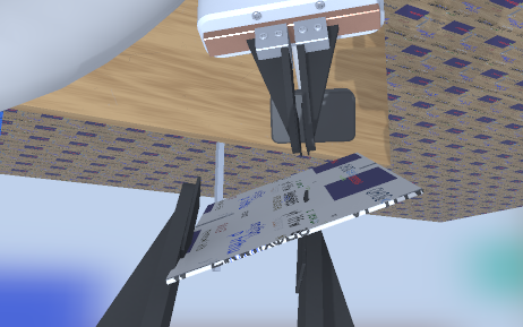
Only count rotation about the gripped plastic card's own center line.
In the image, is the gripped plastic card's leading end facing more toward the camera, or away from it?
Away
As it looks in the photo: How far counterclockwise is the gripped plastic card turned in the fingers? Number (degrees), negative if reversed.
27
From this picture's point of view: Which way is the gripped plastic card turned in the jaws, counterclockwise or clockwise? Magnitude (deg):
27° counterclockwise
